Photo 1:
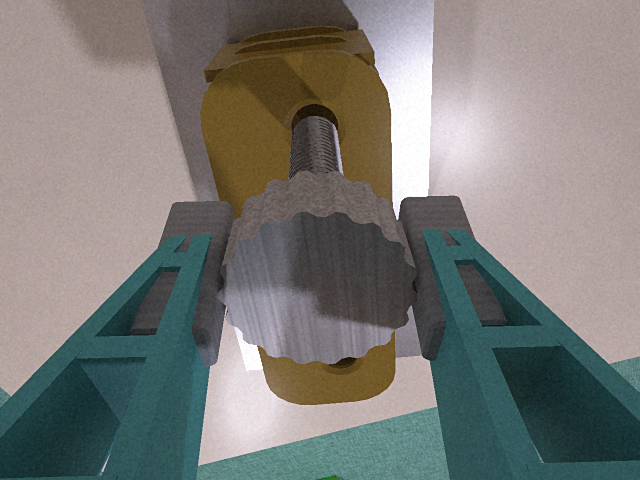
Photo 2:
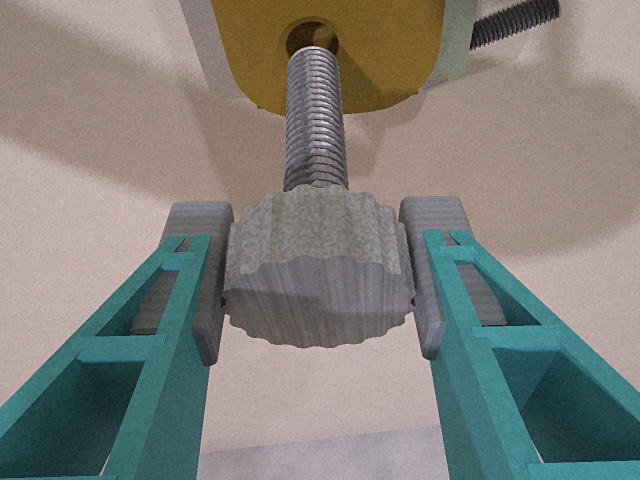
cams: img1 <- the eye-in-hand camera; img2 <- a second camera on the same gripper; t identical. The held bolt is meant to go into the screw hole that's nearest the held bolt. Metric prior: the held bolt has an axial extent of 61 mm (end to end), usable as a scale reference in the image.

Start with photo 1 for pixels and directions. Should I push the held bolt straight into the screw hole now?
Yes. It's lined up and straight, so slide it straight in.
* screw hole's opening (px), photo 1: (314, 129)
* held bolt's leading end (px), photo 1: (314, 137)
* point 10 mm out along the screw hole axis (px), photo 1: (315, 143)
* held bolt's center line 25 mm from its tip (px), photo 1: (315, 182)
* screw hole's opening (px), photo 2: (312, 50)
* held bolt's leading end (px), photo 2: (313, 68)
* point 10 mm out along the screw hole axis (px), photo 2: (313, 76)
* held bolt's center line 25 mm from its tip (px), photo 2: (314, 143)
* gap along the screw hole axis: 0.7 cm
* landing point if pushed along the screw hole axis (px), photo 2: (312, 52)
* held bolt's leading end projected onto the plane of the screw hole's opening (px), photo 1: (314, 128)
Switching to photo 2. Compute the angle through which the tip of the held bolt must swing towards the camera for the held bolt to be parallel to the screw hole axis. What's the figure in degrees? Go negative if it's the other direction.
0
